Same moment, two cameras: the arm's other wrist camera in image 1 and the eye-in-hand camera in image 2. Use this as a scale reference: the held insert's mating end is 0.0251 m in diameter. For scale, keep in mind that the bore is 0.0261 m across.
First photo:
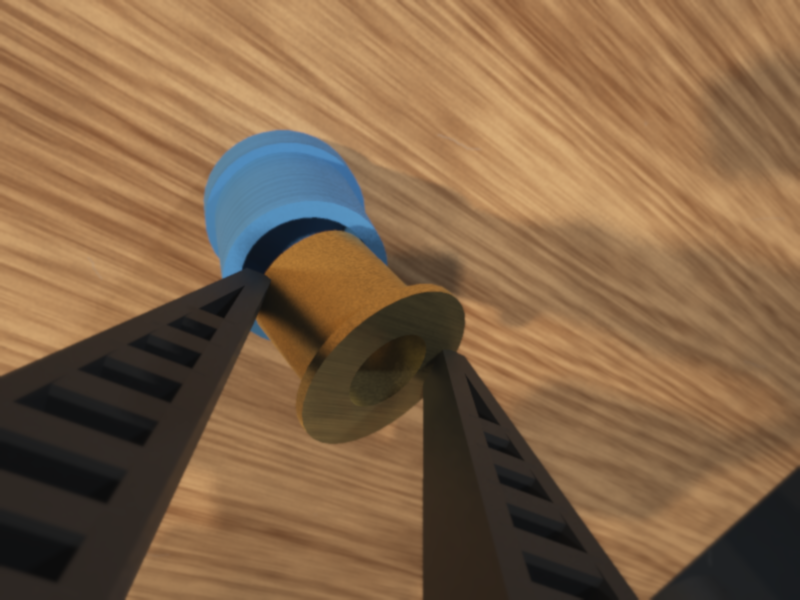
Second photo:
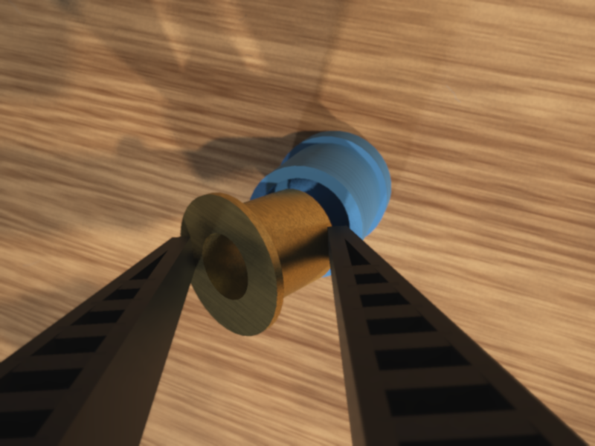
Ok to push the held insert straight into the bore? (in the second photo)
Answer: No. Swing the held insert's tail end 24° right, pivoting on its leading end. Move the held insert 1 mm up in the image. Then guide it straight in.
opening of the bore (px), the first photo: (308, 277)
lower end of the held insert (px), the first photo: (313, 286)
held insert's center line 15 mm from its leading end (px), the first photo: (357, 335)
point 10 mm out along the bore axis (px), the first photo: (317, 304)
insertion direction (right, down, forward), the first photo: [-0.29, -0.52, 0.80]
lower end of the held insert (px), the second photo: (297, 235)
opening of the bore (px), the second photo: (302, 224)
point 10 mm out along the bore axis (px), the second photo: (290, 239)
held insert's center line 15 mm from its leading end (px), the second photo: (255, 253)
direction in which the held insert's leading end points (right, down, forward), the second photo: [0.68, -0.27, 0.68]
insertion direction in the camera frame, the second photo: [0.32, -0.36, 0.87]
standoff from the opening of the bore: 5 mm
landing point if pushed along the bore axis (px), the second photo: (303, 227)
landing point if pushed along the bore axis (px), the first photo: (308, 273)
